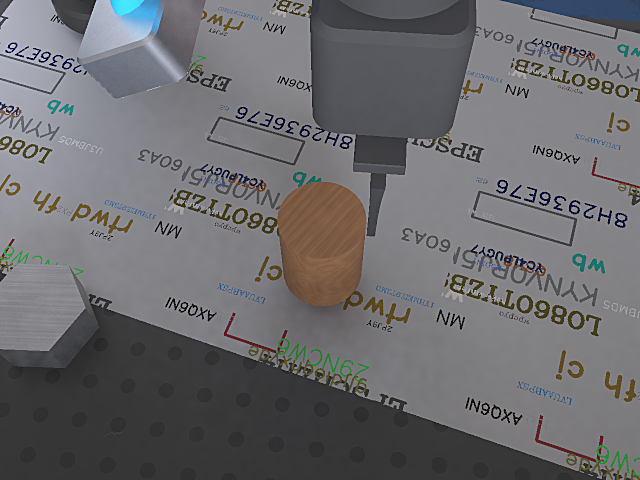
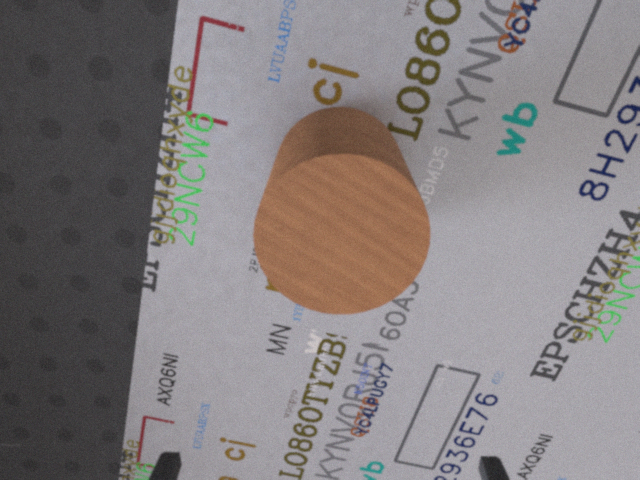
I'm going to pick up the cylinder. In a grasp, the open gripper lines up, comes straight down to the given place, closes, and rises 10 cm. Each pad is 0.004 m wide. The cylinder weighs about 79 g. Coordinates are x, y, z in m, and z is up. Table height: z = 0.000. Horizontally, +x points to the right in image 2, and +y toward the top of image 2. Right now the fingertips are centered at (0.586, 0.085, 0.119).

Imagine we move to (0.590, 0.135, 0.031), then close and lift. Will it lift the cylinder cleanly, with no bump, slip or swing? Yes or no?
No
